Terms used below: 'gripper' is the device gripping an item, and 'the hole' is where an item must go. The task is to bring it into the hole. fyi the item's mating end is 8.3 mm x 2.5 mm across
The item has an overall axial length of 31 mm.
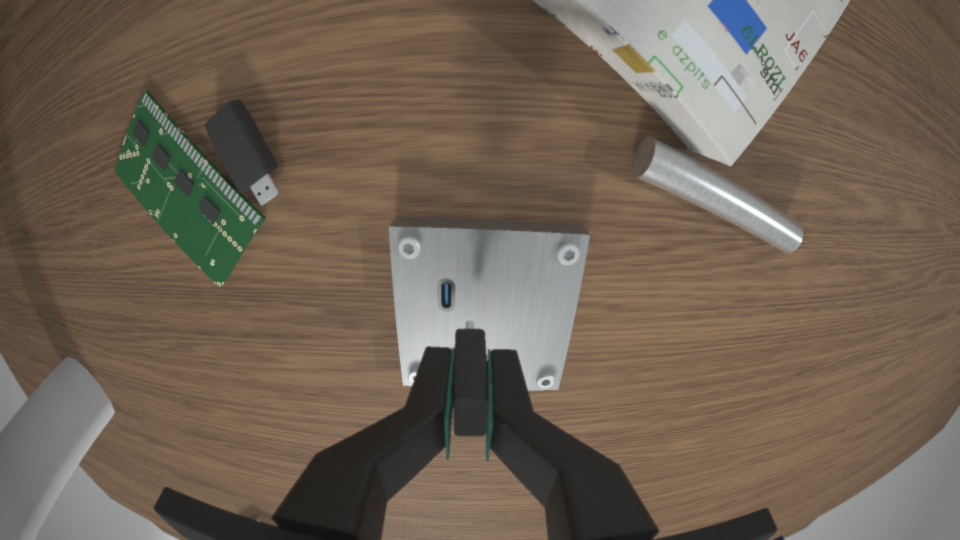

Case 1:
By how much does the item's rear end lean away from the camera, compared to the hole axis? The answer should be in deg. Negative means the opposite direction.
0

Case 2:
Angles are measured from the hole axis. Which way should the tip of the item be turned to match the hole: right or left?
Right

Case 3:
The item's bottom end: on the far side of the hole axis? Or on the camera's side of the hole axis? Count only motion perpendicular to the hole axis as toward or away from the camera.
far side

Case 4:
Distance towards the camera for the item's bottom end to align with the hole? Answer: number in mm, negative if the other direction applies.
6.2

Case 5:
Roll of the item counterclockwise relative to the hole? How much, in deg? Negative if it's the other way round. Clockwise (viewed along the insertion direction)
0

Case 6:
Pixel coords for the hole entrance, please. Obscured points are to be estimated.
x=446, y=295

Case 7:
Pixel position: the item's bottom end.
x=469, y=332

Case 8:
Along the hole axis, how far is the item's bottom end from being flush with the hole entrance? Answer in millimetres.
7.9 mm

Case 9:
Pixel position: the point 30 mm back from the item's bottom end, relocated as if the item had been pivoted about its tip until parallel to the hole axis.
x=466, y=414

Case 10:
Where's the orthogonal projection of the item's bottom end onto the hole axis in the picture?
x=443, y=310
